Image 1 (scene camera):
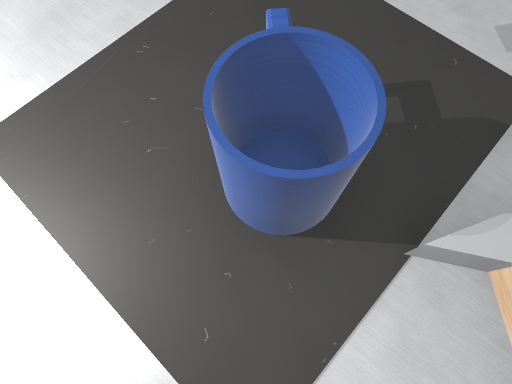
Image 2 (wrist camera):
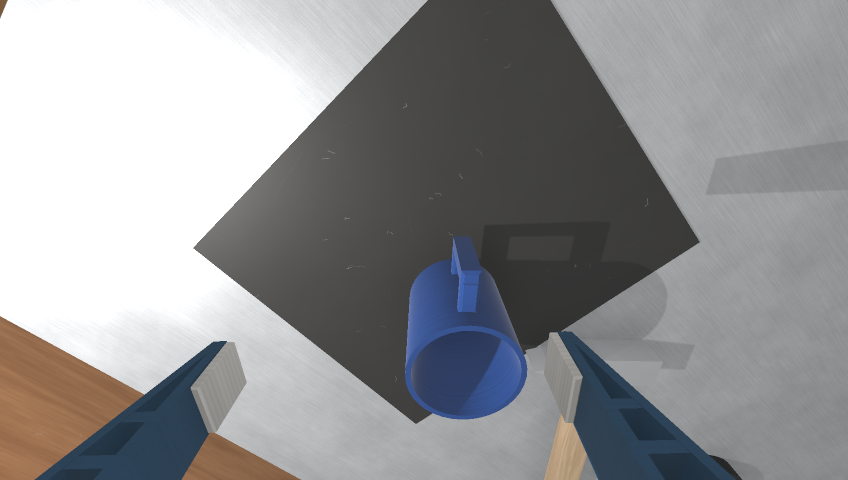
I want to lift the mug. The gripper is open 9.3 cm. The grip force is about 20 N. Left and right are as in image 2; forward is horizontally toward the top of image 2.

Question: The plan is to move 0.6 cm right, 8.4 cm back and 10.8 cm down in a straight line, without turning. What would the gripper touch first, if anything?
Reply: The mug
